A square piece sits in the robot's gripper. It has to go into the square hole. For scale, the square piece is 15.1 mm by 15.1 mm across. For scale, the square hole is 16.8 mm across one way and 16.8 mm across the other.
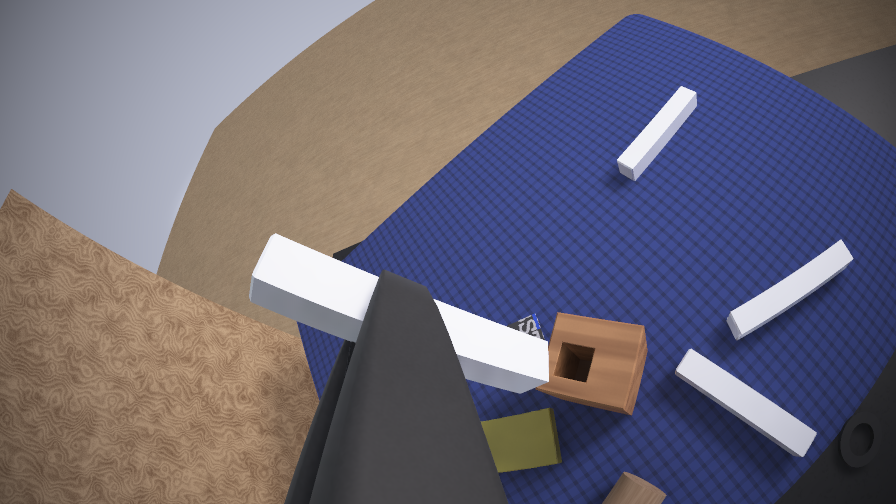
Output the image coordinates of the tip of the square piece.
(536, 368)
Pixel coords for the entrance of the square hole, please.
(573, 362)
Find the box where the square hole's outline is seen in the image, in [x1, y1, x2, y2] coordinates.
[553, 342, 594, 382]
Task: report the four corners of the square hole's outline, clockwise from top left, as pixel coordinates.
(562, 342), (594, 348), (585, 382), (553, 375)
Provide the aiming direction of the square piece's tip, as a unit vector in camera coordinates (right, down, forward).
[0.87, 0.39, 0.31]
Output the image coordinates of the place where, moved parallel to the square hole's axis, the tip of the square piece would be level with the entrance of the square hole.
(567, 385)
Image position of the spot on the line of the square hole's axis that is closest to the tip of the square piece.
(545, 337)
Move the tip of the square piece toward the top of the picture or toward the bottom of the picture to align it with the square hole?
Up
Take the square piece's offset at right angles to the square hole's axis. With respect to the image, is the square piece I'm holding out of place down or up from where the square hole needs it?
down
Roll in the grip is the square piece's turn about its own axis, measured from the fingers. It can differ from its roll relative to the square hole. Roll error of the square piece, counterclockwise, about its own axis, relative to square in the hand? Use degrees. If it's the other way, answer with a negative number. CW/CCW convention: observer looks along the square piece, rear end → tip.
-14.9
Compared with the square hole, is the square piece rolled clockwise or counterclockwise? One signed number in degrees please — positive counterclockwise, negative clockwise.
25.0
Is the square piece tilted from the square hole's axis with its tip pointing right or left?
Right
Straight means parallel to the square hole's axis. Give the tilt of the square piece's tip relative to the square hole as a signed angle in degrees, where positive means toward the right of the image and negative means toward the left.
+31.6°
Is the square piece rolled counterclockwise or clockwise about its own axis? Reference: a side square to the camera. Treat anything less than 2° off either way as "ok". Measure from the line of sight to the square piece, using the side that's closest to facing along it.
Counterclockwise
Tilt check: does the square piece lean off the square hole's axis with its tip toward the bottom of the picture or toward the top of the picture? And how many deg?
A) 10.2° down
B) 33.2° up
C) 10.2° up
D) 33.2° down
A
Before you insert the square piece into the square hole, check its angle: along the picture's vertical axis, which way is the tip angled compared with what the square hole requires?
Down
